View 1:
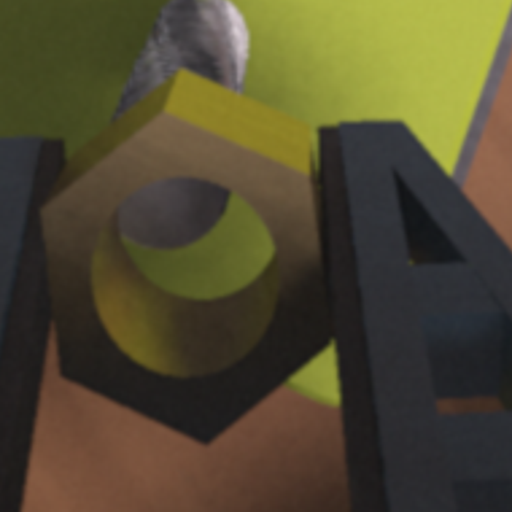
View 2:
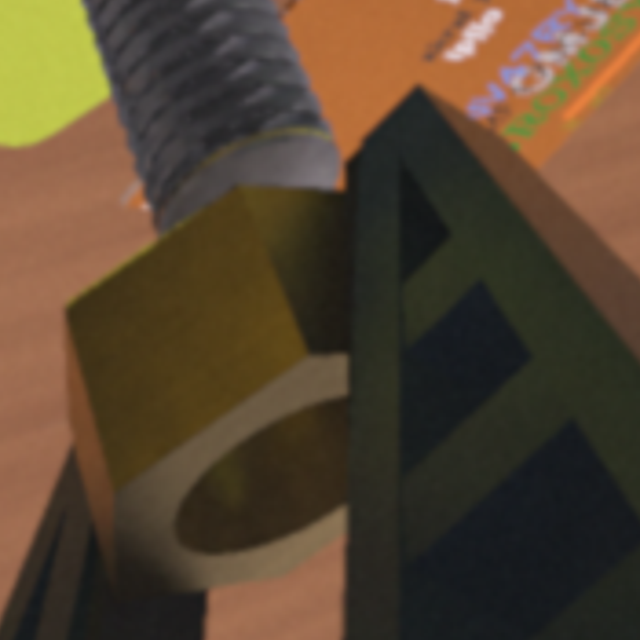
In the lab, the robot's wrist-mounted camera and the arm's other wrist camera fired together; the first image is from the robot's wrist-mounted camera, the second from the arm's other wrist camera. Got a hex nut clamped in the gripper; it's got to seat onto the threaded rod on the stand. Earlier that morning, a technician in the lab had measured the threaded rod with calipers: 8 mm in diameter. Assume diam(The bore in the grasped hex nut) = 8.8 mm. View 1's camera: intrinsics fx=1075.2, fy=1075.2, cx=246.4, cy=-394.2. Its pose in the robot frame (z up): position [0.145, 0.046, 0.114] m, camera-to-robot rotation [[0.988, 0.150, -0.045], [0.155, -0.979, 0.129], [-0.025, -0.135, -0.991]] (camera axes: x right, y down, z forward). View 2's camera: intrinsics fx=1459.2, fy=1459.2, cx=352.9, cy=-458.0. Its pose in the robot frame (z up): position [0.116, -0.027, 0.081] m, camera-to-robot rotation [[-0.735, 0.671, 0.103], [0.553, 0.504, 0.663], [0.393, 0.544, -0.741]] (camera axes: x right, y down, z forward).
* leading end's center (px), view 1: (199, 210)
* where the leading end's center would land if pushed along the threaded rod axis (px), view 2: (208, 237)
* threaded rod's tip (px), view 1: (163, 178)
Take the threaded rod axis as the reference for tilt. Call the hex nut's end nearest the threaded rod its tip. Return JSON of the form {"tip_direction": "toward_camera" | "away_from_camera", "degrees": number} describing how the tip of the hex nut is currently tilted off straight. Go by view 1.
{"tip_direction": "toward_camera", "degrees": 1.8}
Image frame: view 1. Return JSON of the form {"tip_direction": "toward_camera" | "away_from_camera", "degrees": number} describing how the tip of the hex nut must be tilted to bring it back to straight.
{"tip_direction": "away_from_camera", "degrees": 1.8}
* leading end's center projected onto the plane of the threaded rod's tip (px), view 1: (202, 190)
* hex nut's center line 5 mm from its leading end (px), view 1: (189, 256)
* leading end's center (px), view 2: (229, 297)
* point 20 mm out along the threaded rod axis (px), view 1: (107, 391)
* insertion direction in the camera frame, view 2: [-0.39, -0.54, 0.74]
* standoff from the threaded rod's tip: 2.6 mm
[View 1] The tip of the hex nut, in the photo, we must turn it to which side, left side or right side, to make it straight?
left
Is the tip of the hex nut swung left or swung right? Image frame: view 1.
It's swung right.
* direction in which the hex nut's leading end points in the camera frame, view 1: [0.06, 0.11, 0.99]
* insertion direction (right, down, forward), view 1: [0.02, 0.13, 0.99]
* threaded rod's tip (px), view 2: (254, 202)
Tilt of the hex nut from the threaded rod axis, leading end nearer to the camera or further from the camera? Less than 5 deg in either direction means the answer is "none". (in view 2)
none
